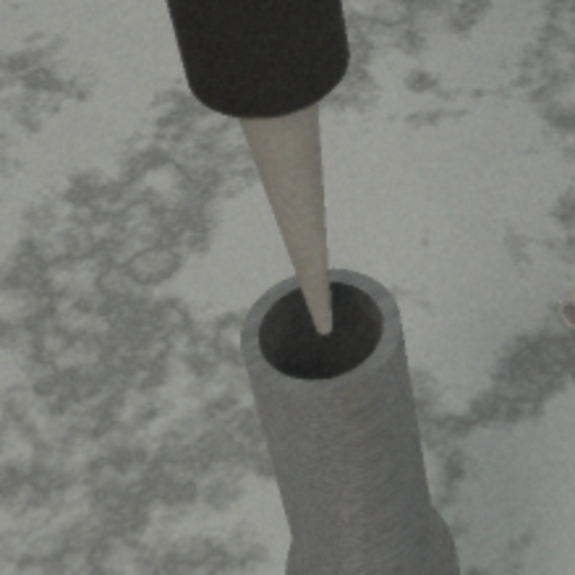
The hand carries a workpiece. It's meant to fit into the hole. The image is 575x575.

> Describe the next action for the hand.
It's lined up and straight, so push it straight in.
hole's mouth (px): (320, 329)
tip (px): (324, 327)
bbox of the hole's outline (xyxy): [258, 281, 382, 380]
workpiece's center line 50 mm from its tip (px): (267, 56)
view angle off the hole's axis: 40°
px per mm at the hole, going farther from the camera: 5.7
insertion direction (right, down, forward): [0.02, 0.71, 0.70]
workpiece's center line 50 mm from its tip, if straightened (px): (266, 56)
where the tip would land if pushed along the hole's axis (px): (325, 333)
